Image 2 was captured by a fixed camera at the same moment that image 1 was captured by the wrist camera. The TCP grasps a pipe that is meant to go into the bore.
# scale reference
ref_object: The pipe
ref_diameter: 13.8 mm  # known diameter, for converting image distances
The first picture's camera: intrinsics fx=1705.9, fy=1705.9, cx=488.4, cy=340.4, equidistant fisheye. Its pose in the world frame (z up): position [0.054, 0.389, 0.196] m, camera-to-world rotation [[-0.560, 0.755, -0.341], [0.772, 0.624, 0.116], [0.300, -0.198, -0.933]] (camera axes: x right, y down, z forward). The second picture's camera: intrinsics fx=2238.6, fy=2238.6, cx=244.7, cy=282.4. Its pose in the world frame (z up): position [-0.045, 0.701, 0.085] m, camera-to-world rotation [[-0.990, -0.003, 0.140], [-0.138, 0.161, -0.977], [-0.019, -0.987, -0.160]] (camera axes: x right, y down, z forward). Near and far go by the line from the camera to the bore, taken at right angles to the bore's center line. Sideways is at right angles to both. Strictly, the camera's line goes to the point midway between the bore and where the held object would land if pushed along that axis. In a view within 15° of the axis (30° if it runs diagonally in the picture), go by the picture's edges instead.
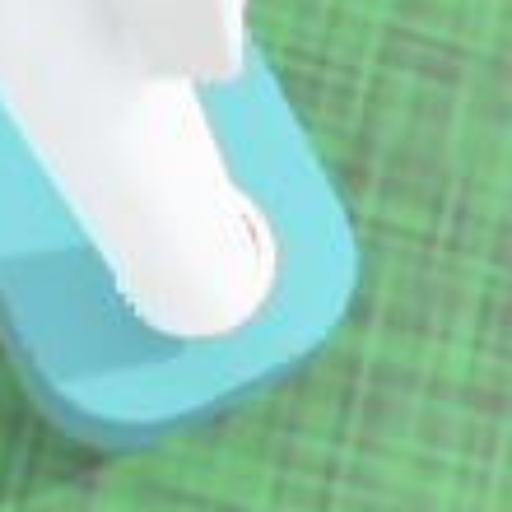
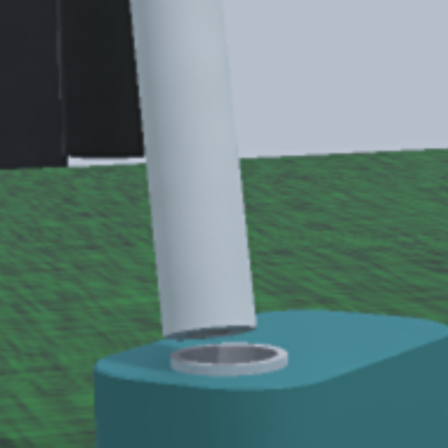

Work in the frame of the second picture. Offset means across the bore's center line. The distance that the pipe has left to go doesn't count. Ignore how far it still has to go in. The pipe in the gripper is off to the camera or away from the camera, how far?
To the camera, 1 mm.
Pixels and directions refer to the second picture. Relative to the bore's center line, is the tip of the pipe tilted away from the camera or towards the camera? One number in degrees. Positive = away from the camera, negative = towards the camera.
-17
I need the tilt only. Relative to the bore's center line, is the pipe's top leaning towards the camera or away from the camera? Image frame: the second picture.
away
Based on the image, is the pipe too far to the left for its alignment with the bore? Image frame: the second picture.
Yes
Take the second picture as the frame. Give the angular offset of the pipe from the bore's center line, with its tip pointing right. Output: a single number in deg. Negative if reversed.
5
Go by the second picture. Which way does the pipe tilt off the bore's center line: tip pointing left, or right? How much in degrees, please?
5 deg right
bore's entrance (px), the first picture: (194, 254)
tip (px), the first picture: (193, 272)
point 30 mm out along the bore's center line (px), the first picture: (240, 171)
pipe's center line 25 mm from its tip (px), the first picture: (148, 186)
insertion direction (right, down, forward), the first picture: [-0.30, 0.20, 0.93]
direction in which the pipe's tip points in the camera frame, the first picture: [0.00, 0.27, 0.96]
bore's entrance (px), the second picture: (228, 354)
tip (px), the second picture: (209, 332)
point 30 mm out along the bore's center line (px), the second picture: (224, 152)
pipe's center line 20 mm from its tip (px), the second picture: (196, 199)
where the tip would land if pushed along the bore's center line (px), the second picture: (210, 355)
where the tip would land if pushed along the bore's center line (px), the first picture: (188, 280)
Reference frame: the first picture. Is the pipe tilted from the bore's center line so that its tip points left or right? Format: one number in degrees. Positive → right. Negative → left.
17
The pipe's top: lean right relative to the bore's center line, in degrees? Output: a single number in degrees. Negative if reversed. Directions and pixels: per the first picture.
-17
